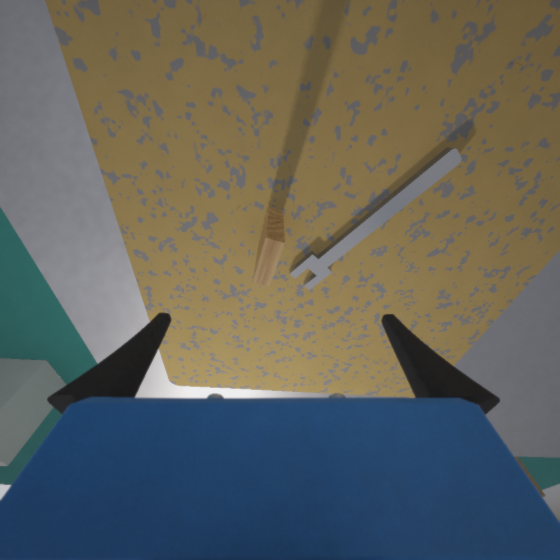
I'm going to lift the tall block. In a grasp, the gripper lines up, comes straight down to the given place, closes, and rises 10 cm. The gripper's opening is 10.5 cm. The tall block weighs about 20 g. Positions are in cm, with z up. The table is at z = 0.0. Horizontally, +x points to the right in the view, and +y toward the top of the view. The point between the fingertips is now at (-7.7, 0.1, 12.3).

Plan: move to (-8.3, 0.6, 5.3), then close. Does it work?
Yes

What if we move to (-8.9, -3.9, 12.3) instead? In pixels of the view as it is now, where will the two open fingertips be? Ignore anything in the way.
(169, 364) and (345, 364)

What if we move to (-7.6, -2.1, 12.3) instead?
(183, 345) and (373, 346)

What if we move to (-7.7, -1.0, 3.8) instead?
(213, 252) and (340, 254)

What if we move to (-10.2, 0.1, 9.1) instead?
(150, 279) and (322, 280)
